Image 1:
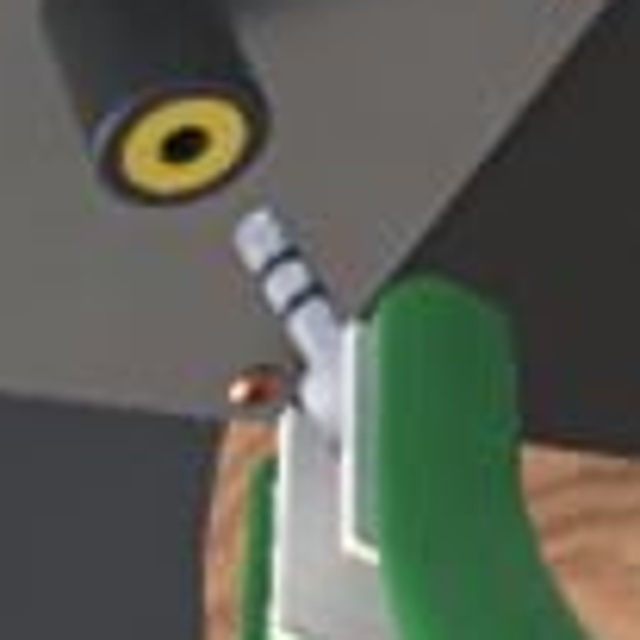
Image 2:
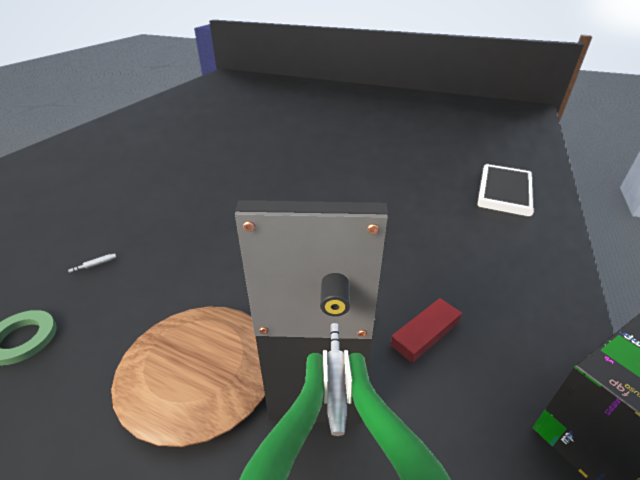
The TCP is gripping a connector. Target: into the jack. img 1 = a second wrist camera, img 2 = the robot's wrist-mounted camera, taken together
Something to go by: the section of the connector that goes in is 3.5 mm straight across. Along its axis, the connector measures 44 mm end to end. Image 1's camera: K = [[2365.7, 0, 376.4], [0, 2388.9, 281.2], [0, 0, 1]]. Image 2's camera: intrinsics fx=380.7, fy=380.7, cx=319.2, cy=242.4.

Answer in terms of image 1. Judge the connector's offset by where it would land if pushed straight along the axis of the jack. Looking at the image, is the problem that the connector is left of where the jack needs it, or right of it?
It's right of it.

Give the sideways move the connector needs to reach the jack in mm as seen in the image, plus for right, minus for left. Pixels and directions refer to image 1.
-2 mm

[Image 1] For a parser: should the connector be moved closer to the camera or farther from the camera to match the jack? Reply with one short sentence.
It should be moved closer to the camera.

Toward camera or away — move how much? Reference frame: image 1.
3 mm toward the camera.

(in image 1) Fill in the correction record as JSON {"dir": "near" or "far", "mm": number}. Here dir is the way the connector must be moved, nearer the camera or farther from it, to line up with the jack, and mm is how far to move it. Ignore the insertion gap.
{"dir": "near", "mm": 3}

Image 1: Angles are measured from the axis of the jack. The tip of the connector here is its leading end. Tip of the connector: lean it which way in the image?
Right

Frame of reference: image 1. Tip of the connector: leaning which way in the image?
Left

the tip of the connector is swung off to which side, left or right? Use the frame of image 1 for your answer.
left

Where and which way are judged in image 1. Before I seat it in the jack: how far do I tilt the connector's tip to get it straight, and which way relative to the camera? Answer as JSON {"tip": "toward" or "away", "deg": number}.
{"tip": "away", "deg": 5}

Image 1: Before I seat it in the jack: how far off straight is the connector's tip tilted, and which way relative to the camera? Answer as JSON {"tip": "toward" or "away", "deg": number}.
{"tip": "toward", "deg": 5}

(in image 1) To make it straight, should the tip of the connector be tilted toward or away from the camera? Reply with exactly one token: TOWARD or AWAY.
AWAY
